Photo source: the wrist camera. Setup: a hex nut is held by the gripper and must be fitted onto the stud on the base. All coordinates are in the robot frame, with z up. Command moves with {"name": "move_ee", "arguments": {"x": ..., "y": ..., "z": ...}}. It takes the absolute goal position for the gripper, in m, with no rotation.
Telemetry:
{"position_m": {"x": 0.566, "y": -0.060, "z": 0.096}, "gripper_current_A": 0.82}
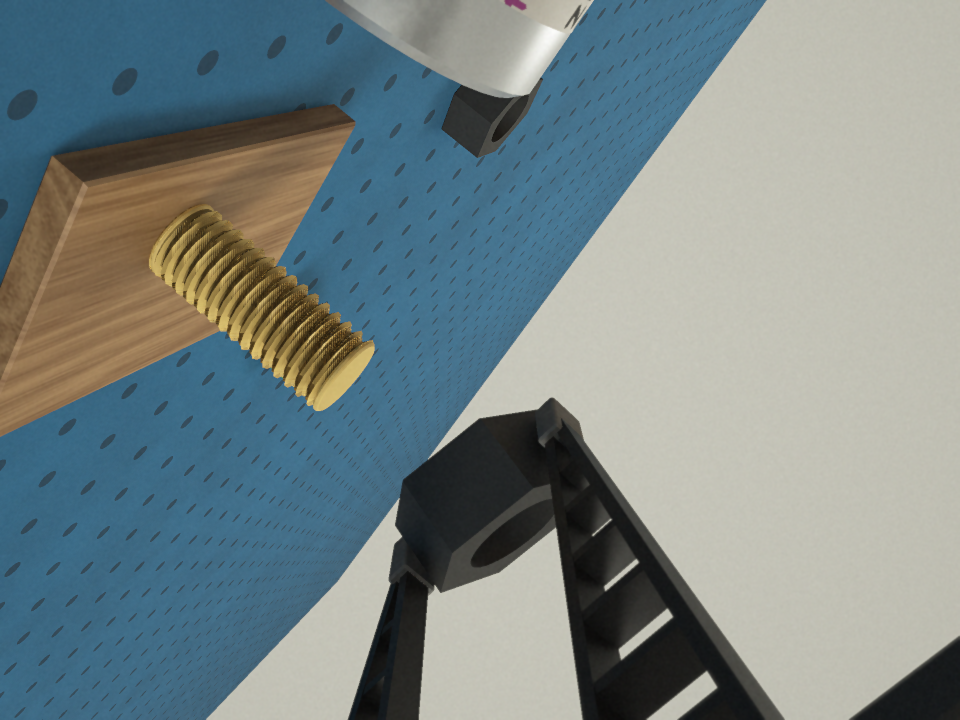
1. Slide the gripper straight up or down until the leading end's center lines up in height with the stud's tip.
{"name": "move_ee", "arguments": {"x": 0.566, "y": -0.060, "z": 0.064}}
